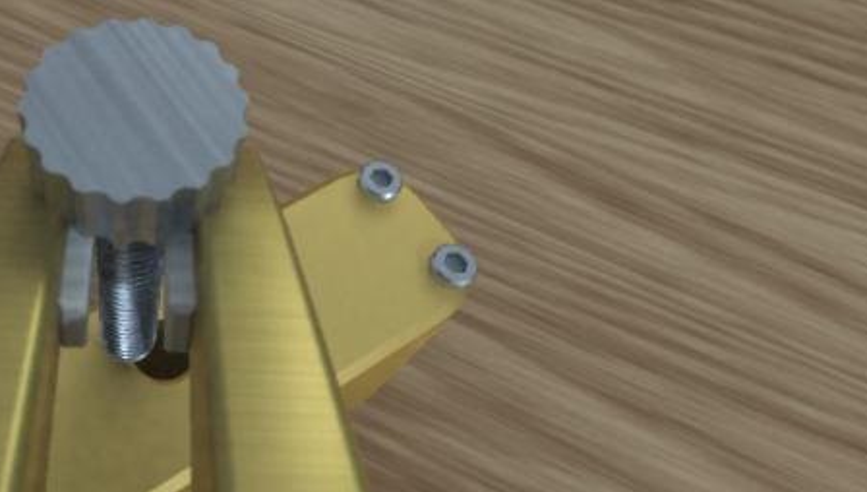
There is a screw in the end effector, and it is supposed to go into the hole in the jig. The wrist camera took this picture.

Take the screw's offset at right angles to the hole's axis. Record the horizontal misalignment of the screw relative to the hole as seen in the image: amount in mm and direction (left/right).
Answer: 5.1 mm left
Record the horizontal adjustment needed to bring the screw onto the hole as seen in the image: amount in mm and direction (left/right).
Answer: 5.1 mm right
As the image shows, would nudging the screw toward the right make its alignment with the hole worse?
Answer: No
